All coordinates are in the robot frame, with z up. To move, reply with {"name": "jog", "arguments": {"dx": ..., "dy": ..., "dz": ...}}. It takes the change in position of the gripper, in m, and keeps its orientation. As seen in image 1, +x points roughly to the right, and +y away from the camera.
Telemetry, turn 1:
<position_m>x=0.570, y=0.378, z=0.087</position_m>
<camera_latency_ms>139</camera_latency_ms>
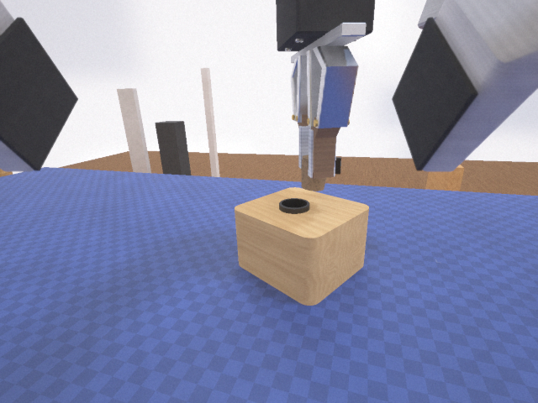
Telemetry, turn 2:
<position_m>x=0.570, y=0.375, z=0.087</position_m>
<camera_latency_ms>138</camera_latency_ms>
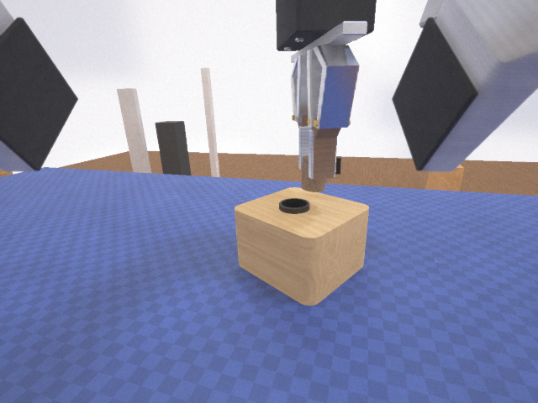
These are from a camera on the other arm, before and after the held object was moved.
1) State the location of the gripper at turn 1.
x=0.570, y=0.378, z=0.087
